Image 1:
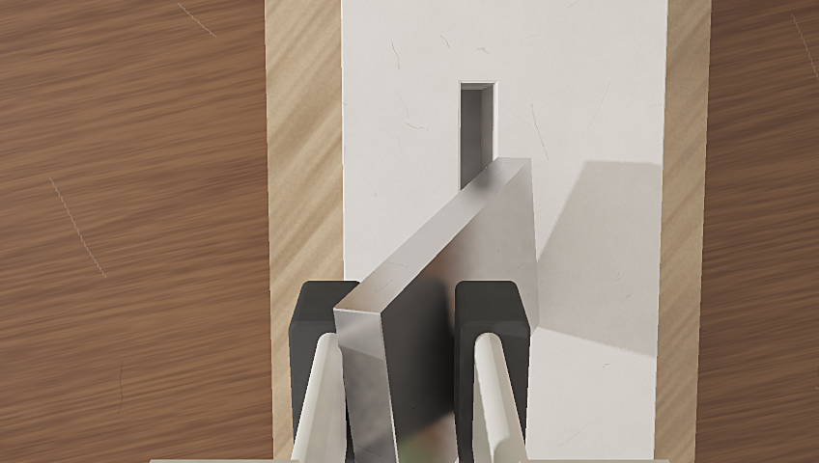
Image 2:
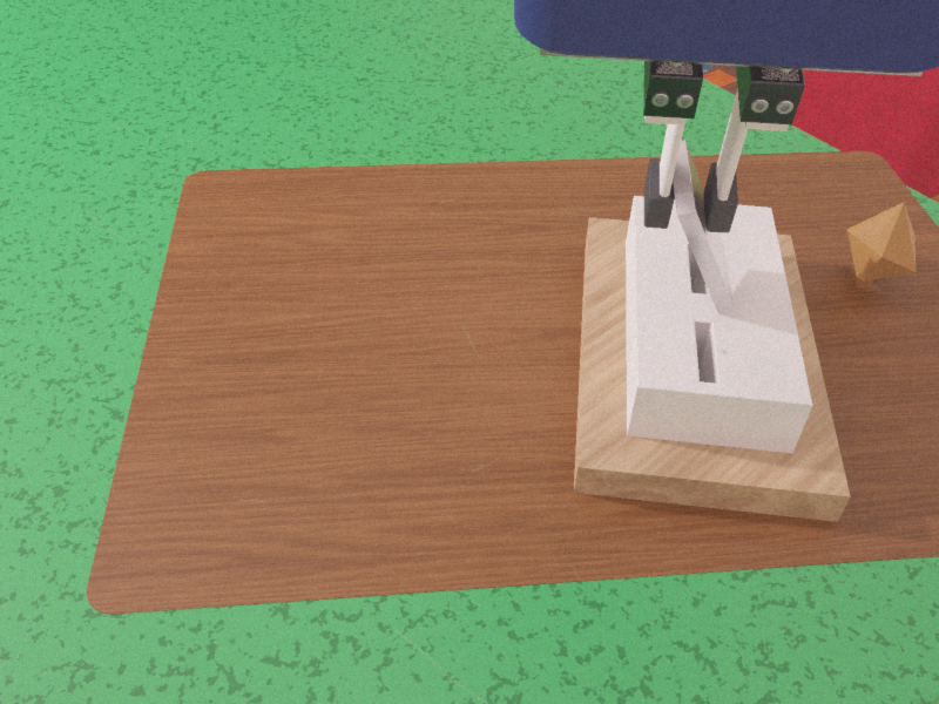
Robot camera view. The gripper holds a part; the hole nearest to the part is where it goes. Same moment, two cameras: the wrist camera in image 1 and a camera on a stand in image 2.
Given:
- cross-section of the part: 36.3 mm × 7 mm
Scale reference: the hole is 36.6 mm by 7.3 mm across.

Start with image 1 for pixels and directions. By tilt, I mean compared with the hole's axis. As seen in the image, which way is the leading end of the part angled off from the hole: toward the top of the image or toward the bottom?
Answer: top
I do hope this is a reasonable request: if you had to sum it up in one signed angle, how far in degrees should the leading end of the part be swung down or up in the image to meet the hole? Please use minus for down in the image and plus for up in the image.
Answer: -15°
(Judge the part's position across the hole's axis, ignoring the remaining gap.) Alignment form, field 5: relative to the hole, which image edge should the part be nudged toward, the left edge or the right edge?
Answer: Left edge
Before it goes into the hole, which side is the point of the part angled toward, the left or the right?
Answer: It's angled toward the right.
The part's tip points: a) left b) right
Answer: b
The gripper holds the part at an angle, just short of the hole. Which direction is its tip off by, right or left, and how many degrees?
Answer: Right, 25 degrees
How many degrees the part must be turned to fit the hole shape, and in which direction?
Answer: 3° clockwise
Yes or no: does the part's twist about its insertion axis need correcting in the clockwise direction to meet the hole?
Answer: Yes
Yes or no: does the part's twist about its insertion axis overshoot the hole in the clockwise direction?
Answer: No
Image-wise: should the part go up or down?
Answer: Up
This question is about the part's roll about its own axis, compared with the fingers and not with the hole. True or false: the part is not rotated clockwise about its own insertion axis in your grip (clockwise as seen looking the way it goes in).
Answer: True
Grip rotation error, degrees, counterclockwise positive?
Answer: +6°
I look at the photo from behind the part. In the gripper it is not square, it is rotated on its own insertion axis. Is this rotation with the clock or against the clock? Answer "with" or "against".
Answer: against
